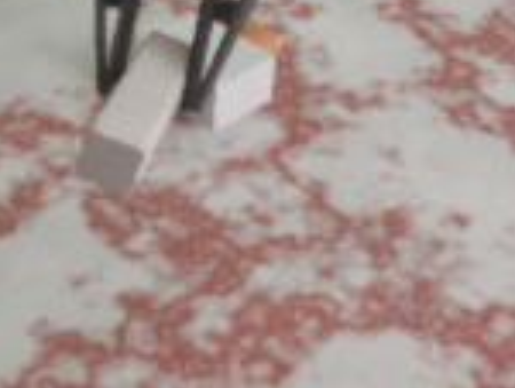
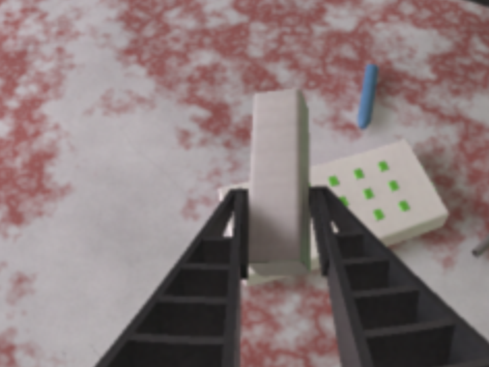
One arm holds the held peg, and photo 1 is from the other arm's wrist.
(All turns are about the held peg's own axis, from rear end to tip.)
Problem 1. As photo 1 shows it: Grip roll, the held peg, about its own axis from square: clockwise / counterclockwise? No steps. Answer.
Clockwise

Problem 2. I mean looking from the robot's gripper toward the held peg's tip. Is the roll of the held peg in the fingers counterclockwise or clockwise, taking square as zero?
Counterclockwise

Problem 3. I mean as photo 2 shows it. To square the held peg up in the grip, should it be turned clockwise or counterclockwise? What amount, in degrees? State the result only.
Clockwise, 14°
